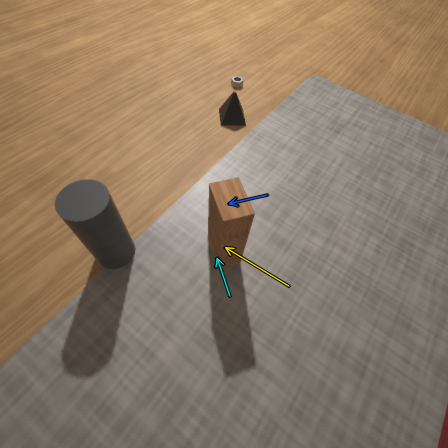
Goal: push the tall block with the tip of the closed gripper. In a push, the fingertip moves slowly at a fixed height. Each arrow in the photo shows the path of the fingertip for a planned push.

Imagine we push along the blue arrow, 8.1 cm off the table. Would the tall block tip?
Yes
